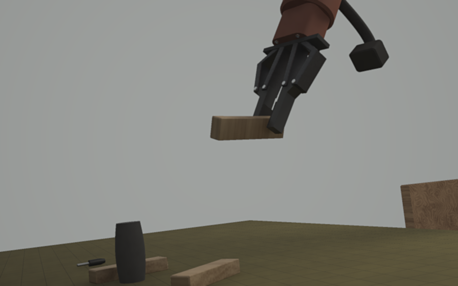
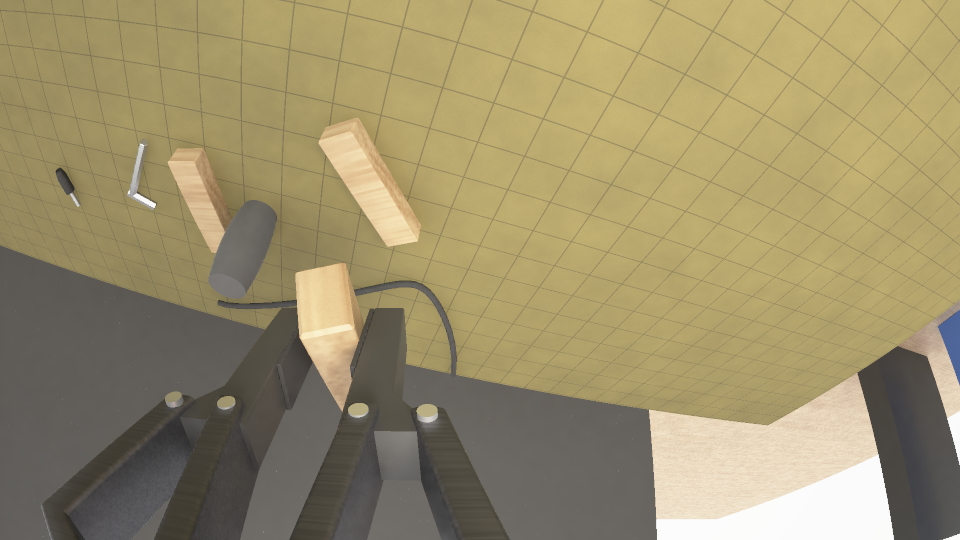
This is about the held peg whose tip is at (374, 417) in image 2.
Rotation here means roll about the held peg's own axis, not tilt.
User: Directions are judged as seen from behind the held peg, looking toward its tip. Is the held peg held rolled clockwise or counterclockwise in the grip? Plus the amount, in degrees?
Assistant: 14 deg counterclockwise
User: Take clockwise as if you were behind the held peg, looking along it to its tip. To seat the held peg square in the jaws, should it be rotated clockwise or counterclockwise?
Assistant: Clockwise
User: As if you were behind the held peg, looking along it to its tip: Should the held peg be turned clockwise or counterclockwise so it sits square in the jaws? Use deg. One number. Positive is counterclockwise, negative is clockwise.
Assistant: -14
